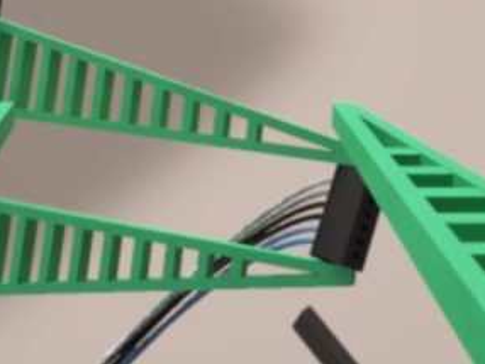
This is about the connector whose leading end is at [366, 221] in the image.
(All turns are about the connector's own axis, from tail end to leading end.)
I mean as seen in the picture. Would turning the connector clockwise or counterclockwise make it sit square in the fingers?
Counterclockwise
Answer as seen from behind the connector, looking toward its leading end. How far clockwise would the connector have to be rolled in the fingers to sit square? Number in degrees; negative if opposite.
13
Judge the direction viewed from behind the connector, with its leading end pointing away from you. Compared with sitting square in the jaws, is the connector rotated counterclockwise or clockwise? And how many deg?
Counterclockwise, 13 degrees
